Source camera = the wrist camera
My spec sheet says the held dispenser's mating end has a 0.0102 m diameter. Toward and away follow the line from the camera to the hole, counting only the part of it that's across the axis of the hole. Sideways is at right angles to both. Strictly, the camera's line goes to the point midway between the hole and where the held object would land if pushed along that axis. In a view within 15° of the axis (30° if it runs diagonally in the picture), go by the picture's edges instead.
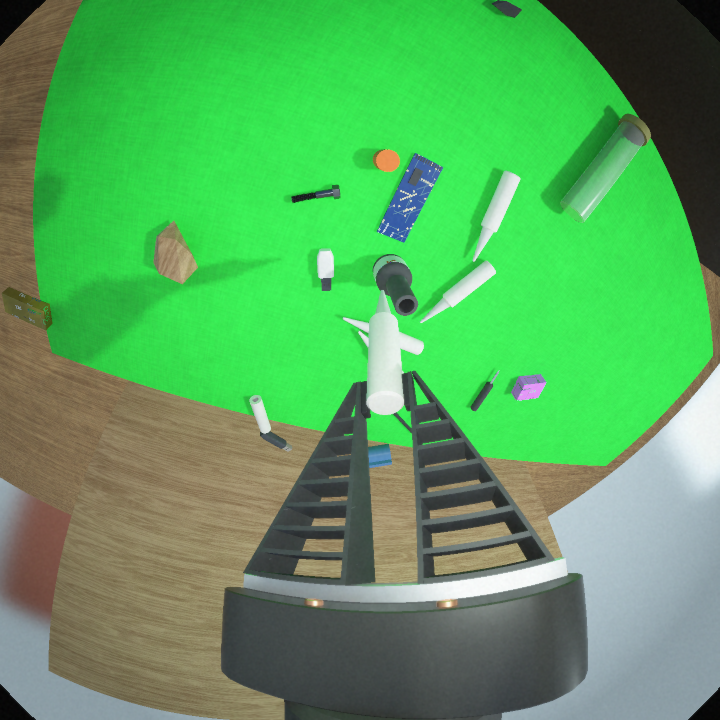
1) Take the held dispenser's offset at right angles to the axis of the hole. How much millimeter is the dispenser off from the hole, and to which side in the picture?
10.4 mm to the left
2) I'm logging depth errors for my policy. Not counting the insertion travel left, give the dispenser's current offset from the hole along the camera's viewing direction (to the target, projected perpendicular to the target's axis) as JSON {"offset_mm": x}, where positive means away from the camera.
{"offset_mm": -23.5}
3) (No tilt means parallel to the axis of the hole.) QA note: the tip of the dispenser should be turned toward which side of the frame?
Left
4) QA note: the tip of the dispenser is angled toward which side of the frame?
Right
